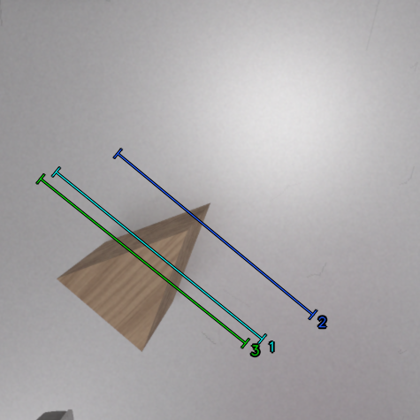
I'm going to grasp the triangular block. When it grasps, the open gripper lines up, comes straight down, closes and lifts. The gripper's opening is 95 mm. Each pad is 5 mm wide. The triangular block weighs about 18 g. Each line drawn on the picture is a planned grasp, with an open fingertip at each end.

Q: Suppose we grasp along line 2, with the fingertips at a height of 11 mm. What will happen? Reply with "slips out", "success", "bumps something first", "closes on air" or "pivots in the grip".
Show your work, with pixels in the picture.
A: Open fingertips: (117, 153) and (312, 314)
Way in: clear.
The fingers overlap it by 28 mm from their tips.
Width at the pads: 5 mm
Once gripped, the pads press on it about 25° from head-on.
Weight: about 18 g
Center of mass: (147, 267), 23 mm horizontally from the middle of where it's gripped
The pads can hold that.
Answer: success
